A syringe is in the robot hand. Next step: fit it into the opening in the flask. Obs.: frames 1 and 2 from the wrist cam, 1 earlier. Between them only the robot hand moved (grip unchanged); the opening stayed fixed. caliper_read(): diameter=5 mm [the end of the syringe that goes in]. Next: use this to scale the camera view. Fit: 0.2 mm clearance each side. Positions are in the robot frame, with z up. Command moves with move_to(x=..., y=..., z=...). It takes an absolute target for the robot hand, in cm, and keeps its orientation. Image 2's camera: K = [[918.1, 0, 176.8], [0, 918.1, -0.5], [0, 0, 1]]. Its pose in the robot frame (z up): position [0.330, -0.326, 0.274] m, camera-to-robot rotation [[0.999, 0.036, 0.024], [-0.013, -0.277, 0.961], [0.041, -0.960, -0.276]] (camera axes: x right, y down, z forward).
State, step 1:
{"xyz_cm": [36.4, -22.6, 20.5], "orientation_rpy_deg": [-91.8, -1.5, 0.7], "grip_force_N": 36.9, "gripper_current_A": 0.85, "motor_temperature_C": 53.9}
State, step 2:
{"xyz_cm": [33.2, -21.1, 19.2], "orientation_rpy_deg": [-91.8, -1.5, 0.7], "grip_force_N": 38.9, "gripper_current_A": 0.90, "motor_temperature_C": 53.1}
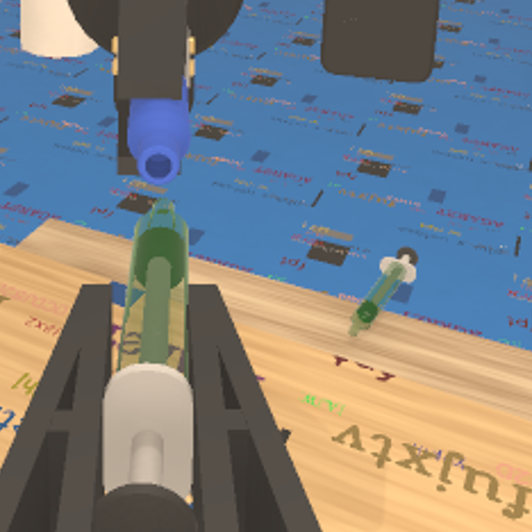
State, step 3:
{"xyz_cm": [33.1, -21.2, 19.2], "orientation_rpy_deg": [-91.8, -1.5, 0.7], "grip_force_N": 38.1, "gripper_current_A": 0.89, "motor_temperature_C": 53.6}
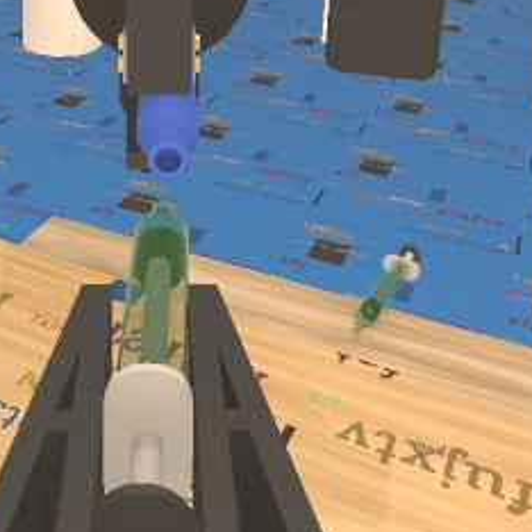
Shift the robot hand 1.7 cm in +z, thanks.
move_to(x=33.1, y=-21.2, z=20.9)
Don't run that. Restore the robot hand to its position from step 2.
move_to(x=33.2, y=-21.1, z=19.2)
